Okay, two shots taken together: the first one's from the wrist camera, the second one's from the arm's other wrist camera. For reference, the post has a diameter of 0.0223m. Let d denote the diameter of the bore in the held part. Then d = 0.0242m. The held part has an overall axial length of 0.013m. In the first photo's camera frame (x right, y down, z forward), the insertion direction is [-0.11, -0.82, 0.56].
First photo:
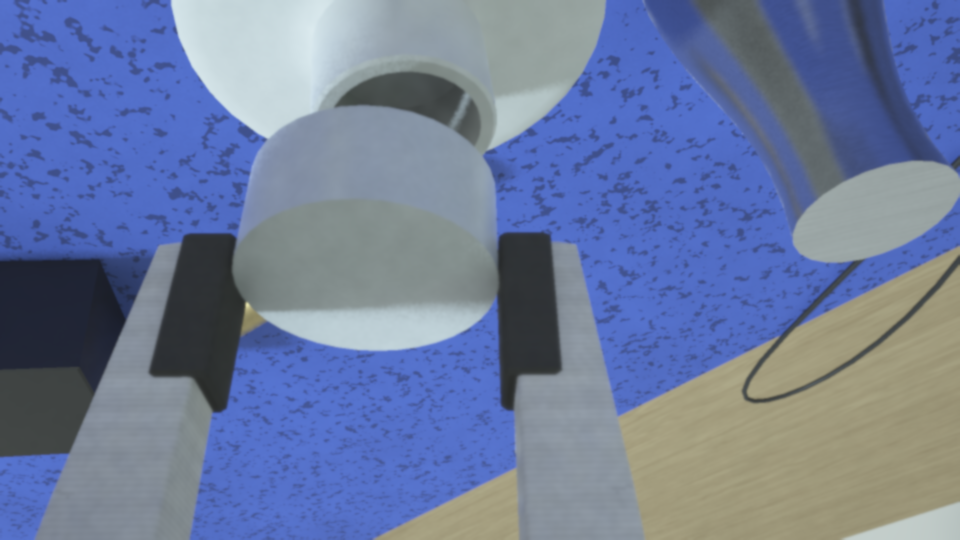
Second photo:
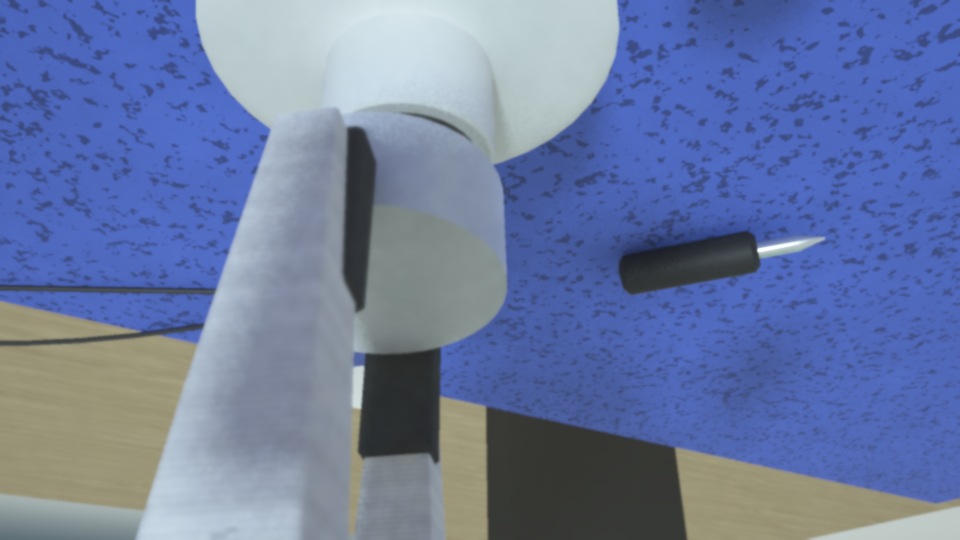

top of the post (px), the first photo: [405, 130]
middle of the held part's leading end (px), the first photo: [375, 194]
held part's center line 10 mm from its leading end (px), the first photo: [369, 264]
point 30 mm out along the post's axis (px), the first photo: [423, 349]
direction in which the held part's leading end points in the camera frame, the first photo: [-0.02, -0.81, 0.58]
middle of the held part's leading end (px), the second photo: [383, 198]
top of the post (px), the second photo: [405, 161]
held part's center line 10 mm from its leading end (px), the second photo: [378, 268]
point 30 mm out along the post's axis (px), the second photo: [395, 386]
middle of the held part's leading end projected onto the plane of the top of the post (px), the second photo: [387, 141]
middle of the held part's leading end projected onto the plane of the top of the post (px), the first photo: [372, 140]
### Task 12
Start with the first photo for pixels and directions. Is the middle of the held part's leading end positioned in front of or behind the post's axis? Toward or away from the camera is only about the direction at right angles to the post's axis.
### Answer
behind
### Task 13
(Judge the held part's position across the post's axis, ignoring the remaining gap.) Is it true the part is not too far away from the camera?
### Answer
No
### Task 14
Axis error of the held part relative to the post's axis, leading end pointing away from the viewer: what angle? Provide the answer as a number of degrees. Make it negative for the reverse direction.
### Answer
+1
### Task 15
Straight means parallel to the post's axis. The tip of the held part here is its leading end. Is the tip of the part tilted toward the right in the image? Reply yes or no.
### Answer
yes
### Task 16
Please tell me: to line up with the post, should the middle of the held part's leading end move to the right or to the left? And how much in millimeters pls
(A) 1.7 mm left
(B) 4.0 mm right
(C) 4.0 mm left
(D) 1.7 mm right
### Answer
B
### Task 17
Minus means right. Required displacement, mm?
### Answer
-4.0 mm
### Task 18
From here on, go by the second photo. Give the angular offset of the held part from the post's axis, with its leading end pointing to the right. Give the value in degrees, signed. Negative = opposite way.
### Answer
0
